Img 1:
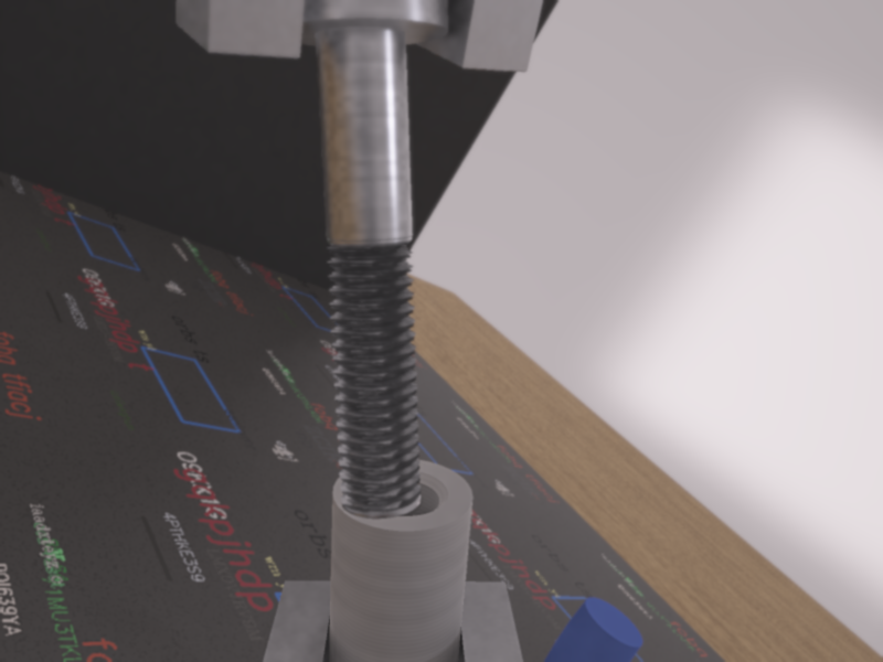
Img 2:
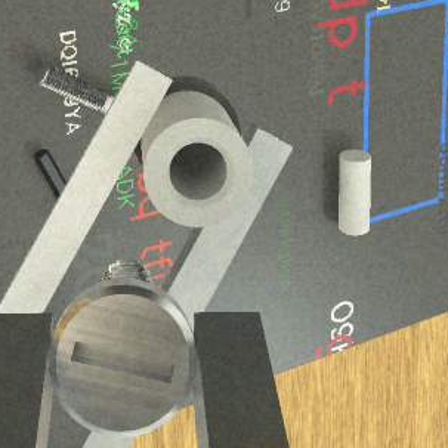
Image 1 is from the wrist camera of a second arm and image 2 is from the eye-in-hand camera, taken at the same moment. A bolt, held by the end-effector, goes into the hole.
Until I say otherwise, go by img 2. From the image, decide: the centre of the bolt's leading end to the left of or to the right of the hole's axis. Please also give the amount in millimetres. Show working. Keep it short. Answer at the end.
Tip at [127, 285], hole at [198, 172]
Gap along the axis ≈ 9.5 mm
Pushed straight in, it lands at [126, 266]
Its miss has a component of 71.7 px left
Scale that way ≈ 6.4 px/mm
Offset = 71.7 / 6.4 = 11.2 mm
Answer: 11.2 mm left
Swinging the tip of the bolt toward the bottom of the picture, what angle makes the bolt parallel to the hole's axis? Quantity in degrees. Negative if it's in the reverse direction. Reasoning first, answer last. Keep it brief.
Tip at [127, 285]
30 mm back along its center line: [124, 325]
If it were straight, that would be at [127, 365]
The difference has a component of 38.7 px toward the top of the picture
At about 8.22 px/mm, that's 38.7 / 8.22 = 4.7 mm
Its tail end leans asin(4.7 / 30) = 9° that way, so its tip points toward the bottom of the picture
Answer: -9
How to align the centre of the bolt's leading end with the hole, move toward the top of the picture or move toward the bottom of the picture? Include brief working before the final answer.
Tip at [127, 285], hole at [198, 172]
Gap along the axis ≈ 9.5 mm
Pushed straight in, it lands at [126, 266]
Its miss has a component of 92.8 px toward the bottom of the picture
Scale that way ≈ 6.33 px/mm
Offset = 92.8 / 6.33 = 14.7 mm
Answer: up
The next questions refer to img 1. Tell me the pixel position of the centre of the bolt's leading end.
[381, 502]
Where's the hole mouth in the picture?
[403, 491]
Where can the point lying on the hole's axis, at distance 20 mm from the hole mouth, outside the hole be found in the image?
[411, 339]
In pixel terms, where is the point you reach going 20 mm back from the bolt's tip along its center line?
[372, 300]
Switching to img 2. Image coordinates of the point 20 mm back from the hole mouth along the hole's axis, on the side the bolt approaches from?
[208, 203]
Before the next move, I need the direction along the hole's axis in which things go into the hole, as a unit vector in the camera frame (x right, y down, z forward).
[-0.04, -0.05, 1.00]
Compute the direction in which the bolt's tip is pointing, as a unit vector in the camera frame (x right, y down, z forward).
[-0.03, 0.10, 0.99]
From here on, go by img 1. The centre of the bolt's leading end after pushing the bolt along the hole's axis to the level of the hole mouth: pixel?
[377, 584]
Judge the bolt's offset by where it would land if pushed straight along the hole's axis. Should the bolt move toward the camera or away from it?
away
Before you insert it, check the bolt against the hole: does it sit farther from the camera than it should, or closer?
Closer
